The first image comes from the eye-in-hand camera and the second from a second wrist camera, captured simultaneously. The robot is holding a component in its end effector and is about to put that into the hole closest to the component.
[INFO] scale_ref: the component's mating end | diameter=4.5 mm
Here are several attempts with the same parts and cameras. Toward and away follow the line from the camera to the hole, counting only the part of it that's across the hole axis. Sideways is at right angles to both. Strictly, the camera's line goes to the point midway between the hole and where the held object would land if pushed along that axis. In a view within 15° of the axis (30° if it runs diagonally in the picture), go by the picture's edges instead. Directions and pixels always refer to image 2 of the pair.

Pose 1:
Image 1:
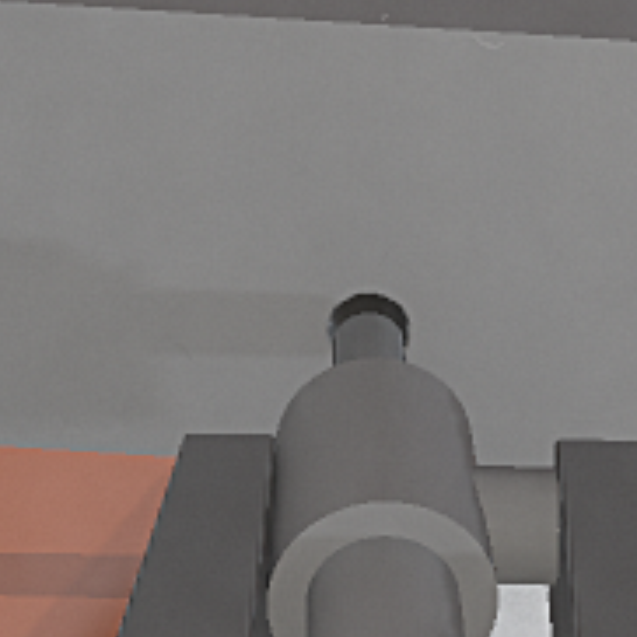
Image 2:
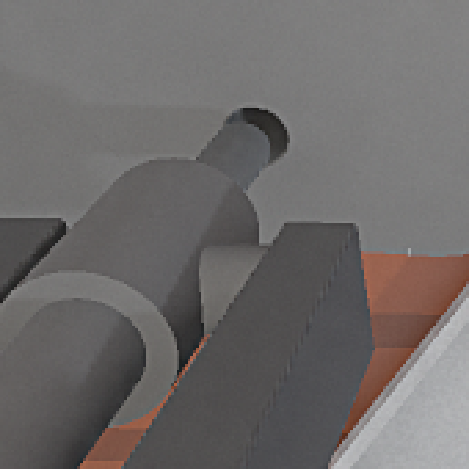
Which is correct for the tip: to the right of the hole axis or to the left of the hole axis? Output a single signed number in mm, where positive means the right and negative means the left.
-0.2

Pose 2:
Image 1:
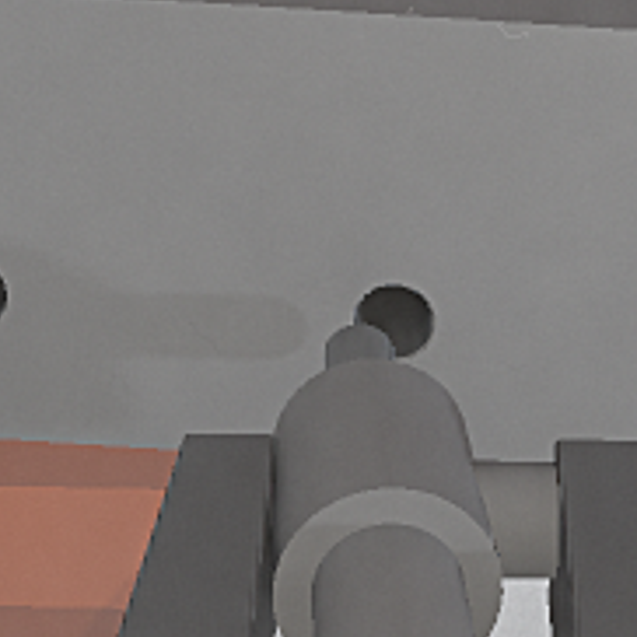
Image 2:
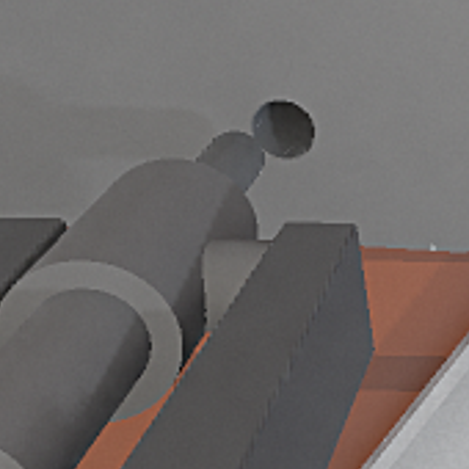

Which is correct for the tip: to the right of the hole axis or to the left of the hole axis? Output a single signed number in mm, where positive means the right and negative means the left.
-1.2

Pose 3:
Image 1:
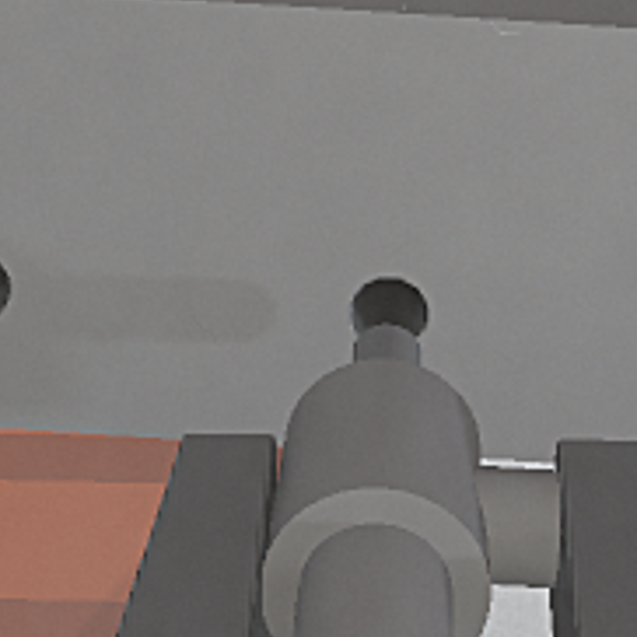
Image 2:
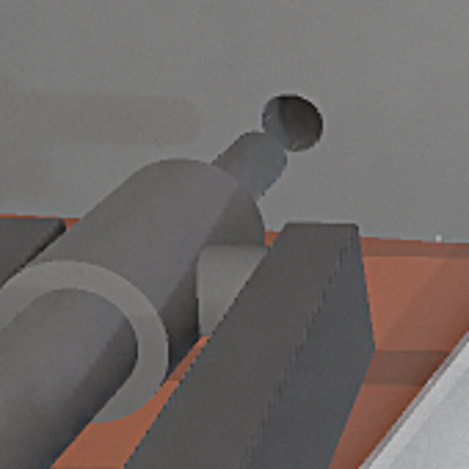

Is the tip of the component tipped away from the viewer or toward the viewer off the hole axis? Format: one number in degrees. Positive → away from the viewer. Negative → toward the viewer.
0.0

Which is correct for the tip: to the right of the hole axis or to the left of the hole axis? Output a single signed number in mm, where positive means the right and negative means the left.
0.0

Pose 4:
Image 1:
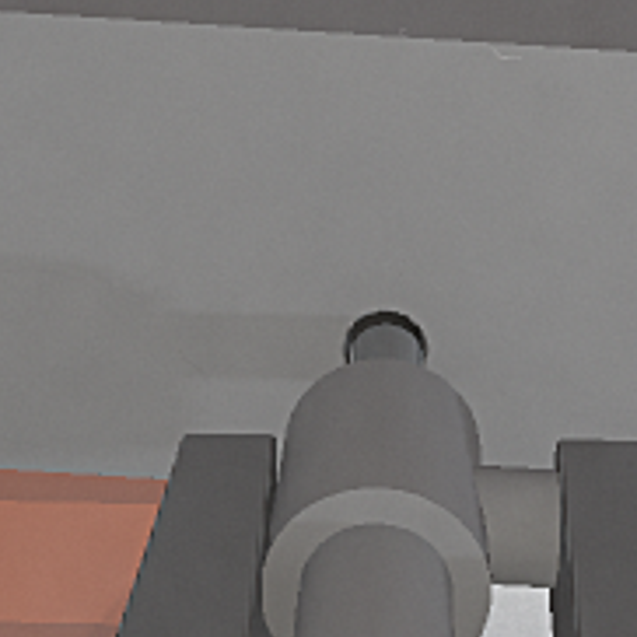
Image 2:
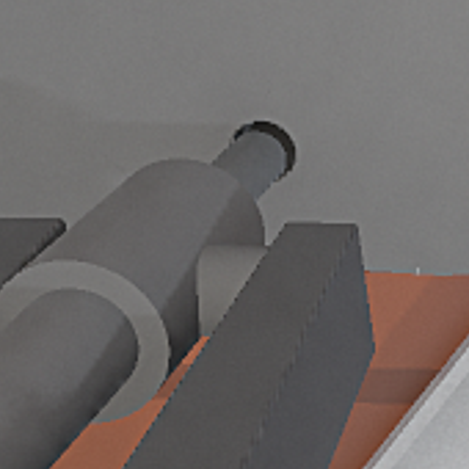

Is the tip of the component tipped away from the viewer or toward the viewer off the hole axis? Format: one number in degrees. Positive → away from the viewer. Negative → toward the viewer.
+0.1

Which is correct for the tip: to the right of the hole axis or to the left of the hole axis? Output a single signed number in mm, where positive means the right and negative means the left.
0.0
